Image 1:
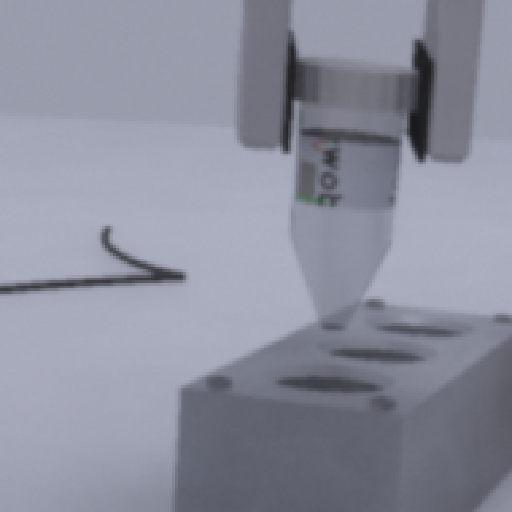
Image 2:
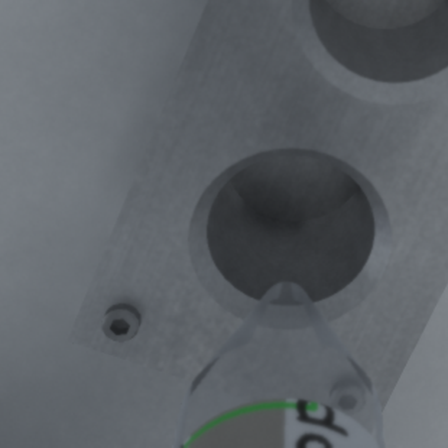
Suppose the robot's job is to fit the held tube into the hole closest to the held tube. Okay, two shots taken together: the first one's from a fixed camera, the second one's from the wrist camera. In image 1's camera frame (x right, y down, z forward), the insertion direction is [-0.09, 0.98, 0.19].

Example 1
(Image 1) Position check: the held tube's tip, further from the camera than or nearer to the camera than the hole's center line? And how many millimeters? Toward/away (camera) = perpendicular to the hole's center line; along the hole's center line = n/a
1.0 mm nearer
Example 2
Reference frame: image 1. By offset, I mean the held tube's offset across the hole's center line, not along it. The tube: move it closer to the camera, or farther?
Farther
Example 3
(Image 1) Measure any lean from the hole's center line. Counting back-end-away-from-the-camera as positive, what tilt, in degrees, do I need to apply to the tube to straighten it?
2 degrees
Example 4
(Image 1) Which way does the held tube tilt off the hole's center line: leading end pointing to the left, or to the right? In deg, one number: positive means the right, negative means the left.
-1
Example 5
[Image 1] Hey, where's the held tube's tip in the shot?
[332, 327]
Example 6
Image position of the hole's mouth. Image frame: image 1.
[329, 378]
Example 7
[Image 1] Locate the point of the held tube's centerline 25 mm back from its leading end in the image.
[344, 198]
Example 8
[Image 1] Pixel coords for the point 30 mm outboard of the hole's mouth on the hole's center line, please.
[339, 224]
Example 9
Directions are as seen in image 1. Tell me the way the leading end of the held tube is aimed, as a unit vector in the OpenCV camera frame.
[-0.11, 0.97, 0.22]
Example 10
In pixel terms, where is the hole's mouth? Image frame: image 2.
[290, 241]
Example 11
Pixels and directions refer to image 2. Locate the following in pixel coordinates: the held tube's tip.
[285, 300]
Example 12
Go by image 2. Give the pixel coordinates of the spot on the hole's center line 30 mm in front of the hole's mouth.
[277, 429]
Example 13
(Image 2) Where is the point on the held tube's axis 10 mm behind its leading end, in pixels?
[283, 365]
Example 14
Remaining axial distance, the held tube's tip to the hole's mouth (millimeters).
10.1 mm
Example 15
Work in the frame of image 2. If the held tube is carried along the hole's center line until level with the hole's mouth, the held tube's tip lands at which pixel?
[289, 248]
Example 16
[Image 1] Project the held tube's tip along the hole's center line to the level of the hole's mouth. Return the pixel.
[329, 379]
